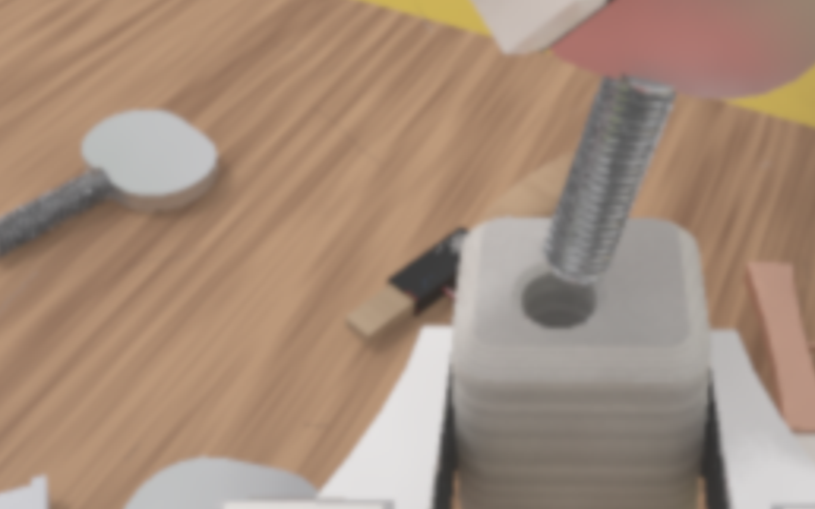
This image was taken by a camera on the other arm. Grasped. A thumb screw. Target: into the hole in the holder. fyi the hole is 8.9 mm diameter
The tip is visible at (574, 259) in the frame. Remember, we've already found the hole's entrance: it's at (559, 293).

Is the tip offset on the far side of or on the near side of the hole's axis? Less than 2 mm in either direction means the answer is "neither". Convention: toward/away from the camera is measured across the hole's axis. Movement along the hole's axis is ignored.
neither
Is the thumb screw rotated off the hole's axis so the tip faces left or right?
left
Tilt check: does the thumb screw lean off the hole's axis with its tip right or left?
left
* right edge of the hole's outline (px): (597, 293)
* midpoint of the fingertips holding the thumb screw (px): (650, 8)
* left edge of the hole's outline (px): (520, 292)
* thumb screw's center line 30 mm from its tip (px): (654, 44)
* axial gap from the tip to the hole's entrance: 4.5 mm
